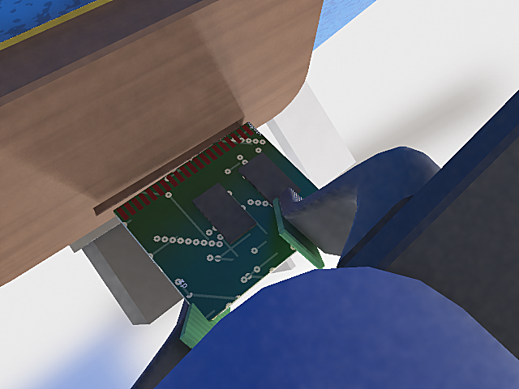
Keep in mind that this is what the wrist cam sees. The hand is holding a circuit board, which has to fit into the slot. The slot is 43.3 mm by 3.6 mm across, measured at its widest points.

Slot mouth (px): x=173, y=164
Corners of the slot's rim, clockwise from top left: x=93, y=208, x=242, y=118, x=242, y=126, x=96, y=215
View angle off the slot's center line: 61 deg
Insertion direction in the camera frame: [-0.64, -0.69, 0.35]
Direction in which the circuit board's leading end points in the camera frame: [-0.66, -0.67, 0.33]
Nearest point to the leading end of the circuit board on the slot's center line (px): x=176, y=168
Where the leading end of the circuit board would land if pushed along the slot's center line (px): x=181, y=161

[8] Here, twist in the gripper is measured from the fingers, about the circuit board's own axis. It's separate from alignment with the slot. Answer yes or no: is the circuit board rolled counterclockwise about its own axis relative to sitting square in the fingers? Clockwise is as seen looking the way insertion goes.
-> No

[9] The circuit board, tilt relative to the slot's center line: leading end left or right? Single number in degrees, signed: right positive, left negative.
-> -1

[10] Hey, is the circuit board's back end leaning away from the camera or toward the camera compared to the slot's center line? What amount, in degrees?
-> Away, 1 deg
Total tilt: 2 deg
